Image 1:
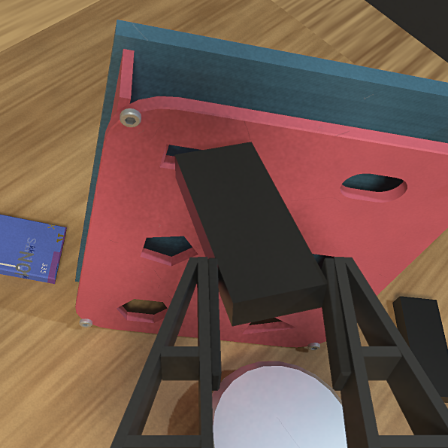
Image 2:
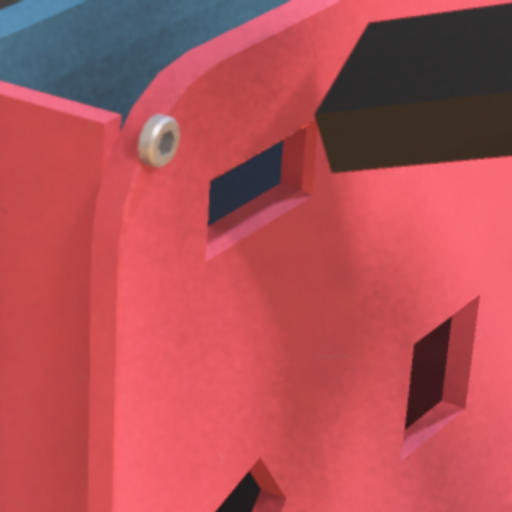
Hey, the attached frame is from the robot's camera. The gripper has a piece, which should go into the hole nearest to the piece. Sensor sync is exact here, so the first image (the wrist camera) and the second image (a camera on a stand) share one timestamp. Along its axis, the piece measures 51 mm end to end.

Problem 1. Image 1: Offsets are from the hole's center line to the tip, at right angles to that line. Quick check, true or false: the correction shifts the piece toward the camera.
False

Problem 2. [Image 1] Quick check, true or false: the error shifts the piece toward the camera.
True

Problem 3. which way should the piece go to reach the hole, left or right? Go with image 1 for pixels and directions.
left

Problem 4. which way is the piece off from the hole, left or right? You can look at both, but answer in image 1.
right

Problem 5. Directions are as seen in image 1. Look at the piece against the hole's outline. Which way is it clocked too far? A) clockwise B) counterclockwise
B

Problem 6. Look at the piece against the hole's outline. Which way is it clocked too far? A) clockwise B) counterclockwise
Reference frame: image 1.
B

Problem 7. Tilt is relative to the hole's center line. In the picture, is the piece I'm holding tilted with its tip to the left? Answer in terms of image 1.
Yes

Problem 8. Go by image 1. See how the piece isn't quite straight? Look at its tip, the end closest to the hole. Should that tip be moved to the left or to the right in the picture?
Right

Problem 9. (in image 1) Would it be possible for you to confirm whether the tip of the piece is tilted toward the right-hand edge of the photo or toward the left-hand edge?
It is tilted toward the left-hand edge.

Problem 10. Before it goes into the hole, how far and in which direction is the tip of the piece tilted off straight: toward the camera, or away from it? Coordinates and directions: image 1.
13° away from the camera

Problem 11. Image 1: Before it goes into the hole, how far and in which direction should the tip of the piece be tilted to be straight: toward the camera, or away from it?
13° toward the camera
